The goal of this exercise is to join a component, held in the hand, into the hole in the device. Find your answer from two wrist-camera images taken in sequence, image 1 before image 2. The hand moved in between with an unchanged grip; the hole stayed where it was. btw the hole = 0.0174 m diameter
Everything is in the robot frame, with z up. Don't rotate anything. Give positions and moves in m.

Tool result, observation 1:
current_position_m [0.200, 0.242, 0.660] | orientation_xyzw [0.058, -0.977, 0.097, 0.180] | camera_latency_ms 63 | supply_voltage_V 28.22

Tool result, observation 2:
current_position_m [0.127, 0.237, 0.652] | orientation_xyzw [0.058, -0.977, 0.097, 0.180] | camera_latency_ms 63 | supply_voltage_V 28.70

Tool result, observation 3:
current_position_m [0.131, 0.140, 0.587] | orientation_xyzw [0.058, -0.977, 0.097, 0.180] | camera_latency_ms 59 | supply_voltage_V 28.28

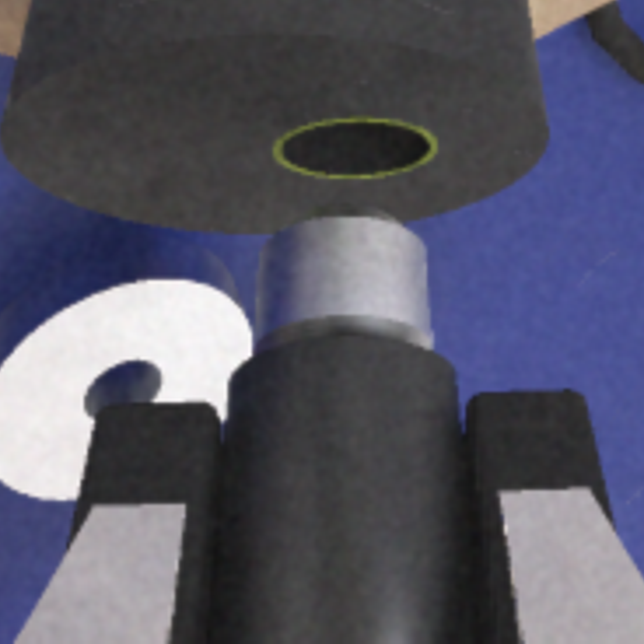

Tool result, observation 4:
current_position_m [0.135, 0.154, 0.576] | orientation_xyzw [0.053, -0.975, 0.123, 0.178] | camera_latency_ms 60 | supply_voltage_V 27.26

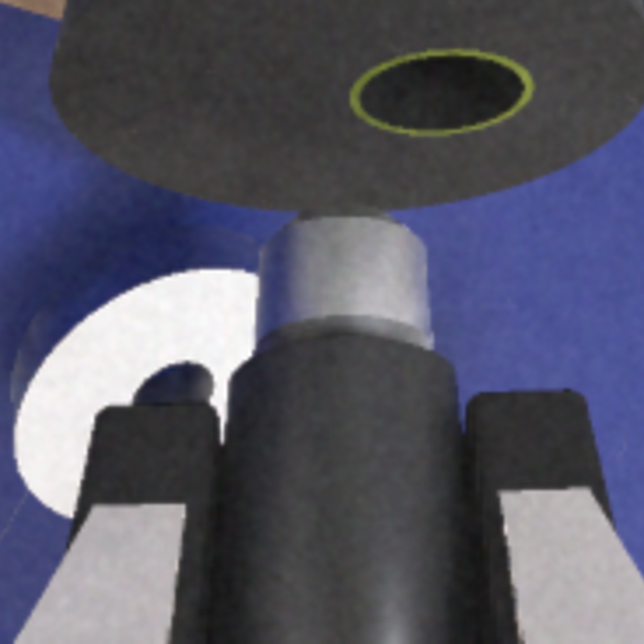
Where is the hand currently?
[0.135, 0.154, 0.576]
